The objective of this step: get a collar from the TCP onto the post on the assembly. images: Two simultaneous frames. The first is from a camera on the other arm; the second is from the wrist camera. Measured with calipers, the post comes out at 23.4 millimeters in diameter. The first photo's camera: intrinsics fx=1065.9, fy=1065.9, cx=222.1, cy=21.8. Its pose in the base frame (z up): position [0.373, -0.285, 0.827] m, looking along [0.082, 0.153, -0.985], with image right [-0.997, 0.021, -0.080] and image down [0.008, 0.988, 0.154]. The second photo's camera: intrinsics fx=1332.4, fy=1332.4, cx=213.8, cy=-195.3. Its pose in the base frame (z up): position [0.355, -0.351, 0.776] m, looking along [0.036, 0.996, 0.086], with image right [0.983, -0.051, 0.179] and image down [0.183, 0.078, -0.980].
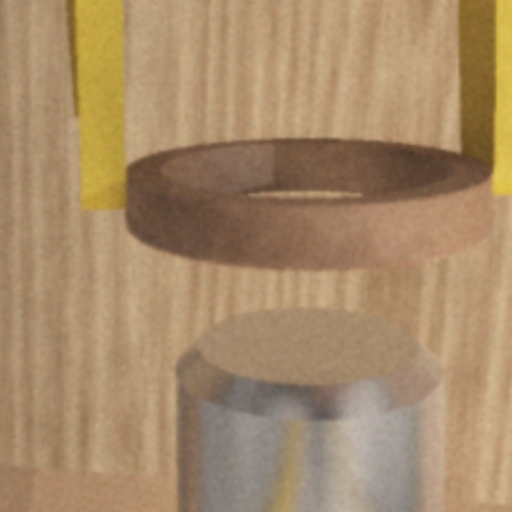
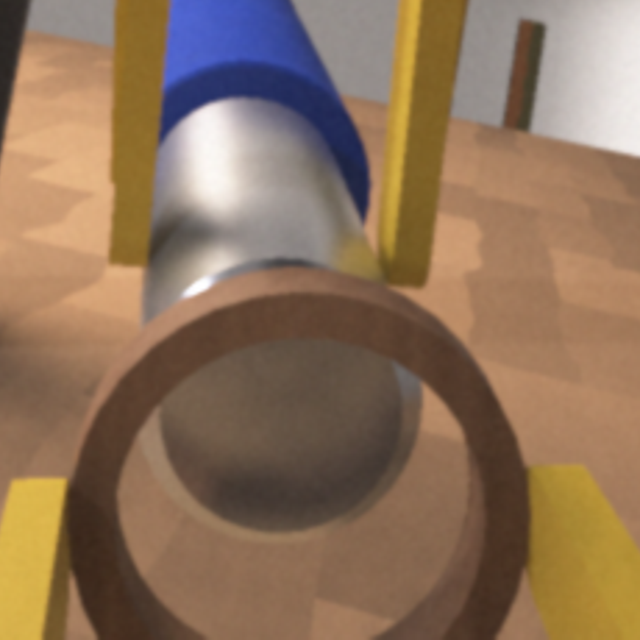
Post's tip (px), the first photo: (307, 342)
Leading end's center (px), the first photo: (306, 221)
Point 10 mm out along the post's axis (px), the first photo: (306, 229)
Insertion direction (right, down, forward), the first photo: [0.01, 1.00, 0.05]
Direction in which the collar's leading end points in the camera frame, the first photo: [0.01, 1.00, 0.05]
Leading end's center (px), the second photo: (293, 484)
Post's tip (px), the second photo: (281, 412)
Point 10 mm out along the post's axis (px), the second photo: (292, 480)
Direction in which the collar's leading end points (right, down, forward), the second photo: [-0.03, -0.03, 1.00]
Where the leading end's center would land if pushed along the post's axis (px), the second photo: (281, 411)
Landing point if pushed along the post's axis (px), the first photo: (307, 342)
